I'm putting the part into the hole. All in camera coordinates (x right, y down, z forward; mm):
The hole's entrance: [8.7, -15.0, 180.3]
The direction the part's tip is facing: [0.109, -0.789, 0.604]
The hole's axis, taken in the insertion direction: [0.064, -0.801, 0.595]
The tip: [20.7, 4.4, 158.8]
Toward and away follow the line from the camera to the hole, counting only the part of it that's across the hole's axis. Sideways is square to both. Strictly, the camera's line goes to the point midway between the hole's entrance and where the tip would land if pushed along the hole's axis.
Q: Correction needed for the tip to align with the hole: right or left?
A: left
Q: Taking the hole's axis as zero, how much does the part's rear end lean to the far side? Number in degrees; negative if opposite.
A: -1.0
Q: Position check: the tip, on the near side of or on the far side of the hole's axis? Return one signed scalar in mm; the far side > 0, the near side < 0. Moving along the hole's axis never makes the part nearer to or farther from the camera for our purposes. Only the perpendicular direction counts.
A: -4.9
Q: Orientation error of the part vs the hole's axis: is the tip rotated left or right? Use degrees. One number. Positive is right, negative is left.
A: +2.5
